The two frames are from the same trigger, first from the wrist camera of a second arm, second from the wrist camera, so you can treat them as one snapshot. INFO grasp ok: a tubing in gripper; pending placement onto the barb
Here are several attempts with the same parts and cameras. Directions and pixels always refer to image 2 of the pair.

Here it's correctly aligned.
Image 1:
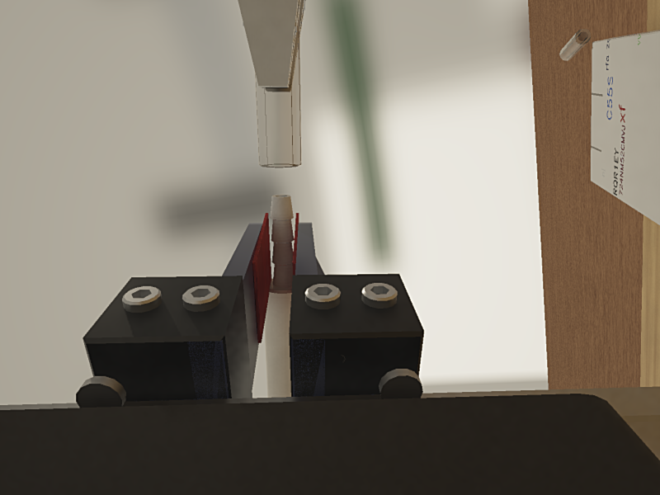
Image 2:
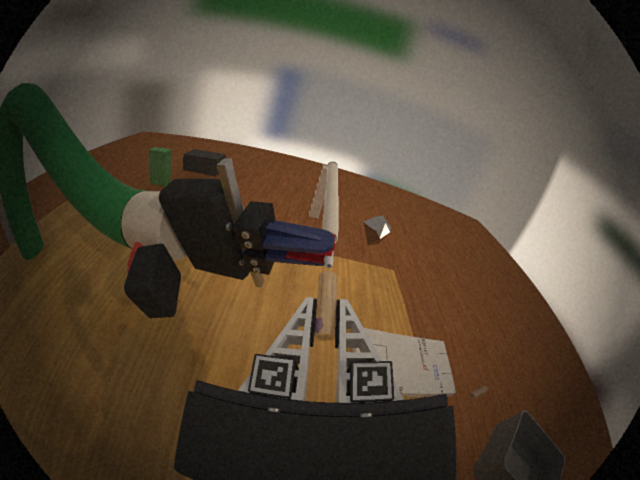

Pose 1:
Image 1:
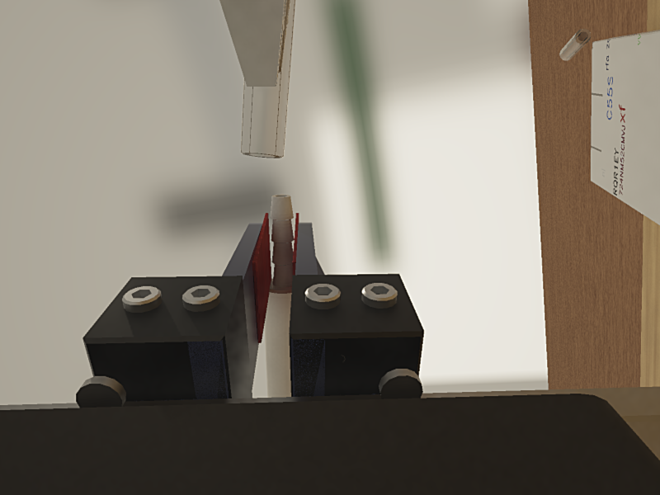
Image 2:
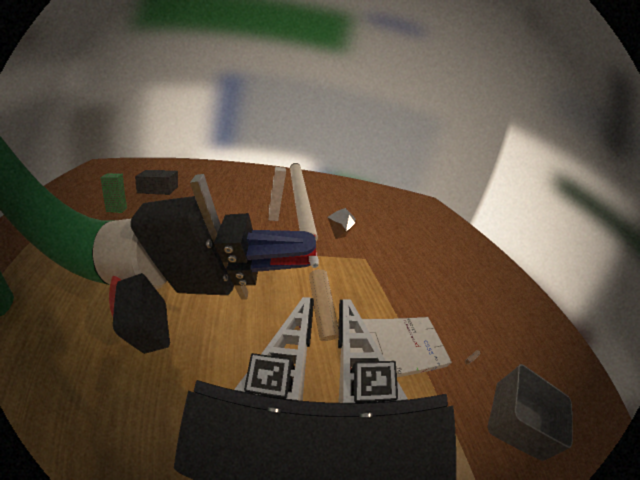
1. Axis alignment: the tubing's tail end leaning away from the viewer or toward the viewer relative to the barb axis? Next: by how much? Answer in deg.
away, 6 deg

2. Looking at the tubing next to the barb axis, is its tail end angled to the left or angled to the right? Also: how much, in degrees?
left, 1 deg

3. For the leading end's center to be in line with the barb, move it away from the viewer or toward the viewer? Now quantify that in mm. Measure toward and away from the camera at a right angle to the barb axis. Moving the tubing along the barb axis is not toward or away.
away, 4.1 mm

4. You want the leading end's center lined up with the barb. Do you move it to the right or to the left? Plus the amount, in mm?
left, 0.6 mm

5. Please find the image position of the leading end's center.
(317, 274)

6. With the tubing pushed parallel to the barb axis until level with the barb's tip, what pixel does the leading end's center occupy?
(315, 261)

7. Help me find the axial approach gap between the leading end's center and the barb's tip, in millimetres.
9.6 mm
